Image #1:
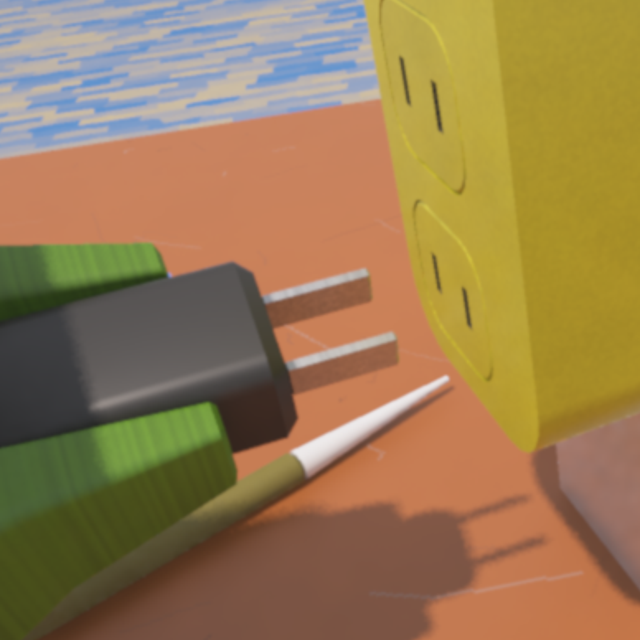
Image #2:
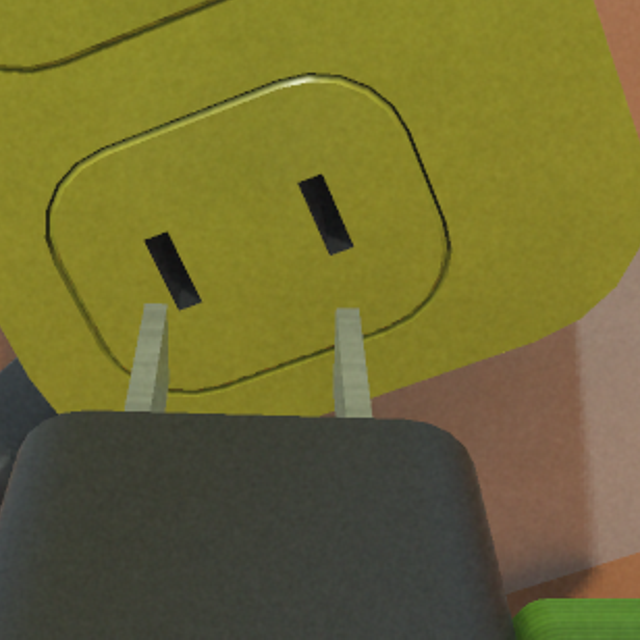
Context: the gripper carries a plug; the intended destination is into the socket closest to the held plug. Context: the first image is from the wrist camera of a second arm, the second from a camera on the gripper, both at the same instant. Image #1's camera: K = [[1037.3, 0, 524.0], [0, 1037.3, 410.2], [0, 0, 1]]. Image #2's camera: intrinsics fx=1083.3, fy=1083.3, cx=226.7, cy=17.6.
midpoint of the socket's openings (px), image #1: (451, 290)
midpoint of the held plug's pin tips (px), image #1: (383, 315)
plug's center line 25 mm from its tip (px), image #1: (217, 362)
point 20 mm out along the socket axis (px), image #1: (325, 328)
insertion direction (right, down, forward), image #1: [0.91, -0.32, 0.28]
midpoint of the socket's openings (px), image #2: (248, 243)
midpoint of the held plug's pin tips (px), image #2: (251, 342)
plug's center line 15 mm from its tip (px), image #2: (245, 511)
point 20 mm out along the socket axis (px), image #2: (255, 418)
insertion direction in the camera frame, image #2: [0.00, -0.32, 0.95]
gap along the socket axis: 10.9 mm
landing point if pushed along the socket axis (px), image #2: (248, 257)
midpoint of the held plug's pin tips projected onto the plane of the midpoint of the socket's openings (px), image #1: (451, 294)
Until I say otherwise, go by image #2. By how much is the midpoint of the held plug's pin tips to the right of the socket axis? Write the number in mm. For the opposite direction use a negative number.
-0.1
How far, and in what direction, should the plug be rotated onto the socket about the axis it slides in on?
23 degrees counterclockwise
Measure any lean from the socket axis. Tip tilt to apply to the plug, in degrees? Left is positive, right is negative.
+2°
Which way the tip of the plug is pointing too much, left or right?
It points too much to the right.
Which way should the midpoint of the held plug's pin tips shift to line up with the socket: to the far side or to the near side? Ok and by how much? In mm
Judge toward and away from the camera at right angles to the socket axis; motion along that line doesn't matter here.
1.2 mm to the near side
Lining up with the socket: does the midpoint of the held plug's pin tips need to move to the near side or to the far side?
near side
